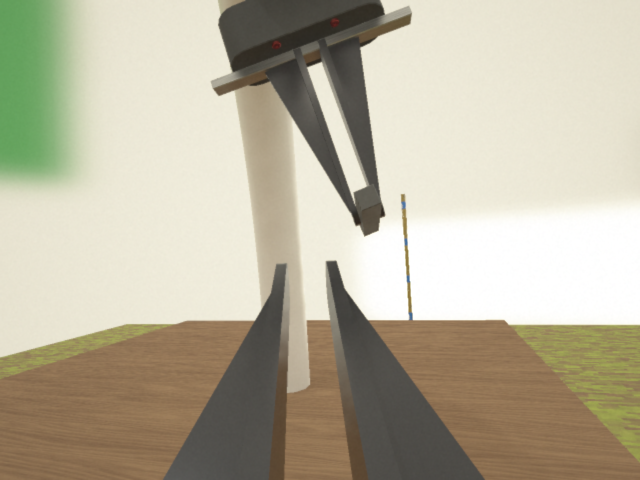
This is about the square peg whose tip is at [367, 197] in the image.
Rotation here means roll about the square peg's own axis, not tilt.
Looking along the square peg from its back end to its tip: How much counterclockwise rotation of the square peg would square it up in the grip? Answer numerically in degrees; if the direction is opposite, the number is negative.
4
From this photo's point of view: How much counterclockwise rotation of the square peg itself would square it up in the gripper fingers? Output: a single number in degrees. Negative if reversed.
-4
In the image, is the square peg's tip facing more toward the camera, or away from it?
toward
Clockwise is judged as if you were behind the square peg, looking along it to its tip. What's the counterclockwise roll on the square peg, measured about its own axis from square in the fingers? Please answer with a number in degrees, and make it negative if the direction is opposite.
-4
